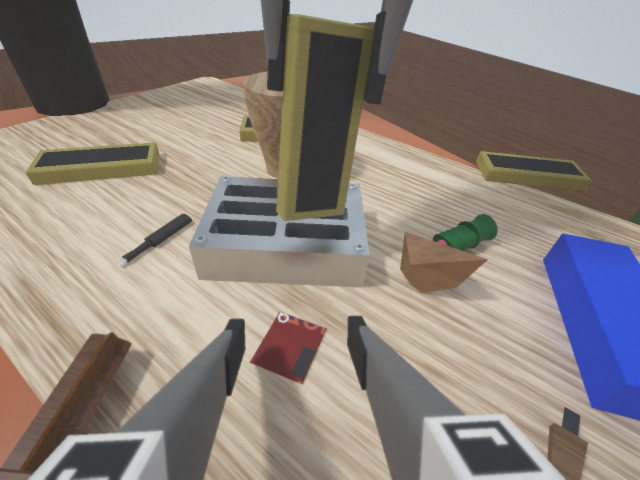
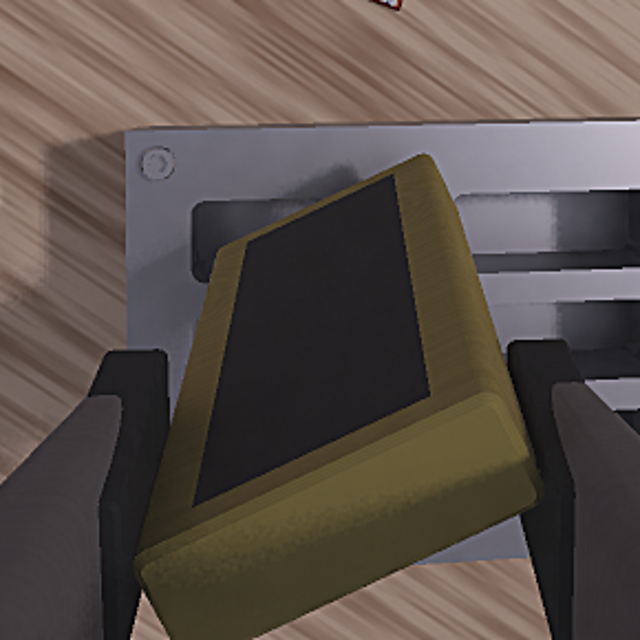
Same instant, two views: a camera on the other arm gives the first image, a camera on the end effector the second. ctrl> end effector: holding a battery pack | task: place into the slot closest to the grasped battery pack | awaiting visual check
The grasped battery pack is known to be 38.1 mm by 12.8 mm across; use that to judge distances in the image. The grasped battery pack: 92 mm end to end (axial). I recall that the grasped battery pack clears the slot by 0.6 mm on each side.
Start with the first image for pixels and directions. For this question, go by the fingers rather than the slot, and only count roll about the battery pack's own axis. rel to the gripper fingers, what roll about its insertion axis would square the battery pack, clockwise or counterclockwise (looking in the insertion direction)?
clockwise
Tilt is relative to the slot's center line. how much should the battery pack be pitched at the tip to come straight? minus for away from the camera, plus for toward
-11°
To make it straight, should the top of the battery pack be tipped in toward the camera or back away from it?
It should be tipped 11 degrees in toward the camera.
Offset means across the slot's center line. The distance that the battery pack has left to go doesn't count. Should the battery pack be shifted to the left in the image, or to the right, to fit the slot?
It should be shifted to the right.
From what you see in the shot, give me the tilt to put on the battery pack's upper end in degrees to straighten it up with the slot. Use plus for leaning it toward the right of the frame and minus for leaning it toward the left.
-3°
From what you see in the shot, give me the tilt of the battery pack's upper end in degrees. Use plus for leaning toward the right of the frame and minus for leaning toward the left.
3°
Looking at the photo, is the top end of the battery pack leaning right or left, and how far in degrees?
Right, 3°
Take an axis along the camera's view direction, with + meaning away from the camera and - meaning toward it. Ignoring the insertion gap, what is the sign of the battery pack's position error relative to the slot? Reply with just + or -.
-
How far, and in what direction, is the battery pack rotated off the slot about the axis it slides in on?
25 degrees counterclockwise
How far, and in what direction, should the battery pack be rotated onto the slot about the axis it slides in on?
25 degrees clockwise
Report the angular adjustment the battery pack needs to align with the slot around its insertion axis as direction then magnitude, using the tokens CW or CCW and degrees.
CW 25
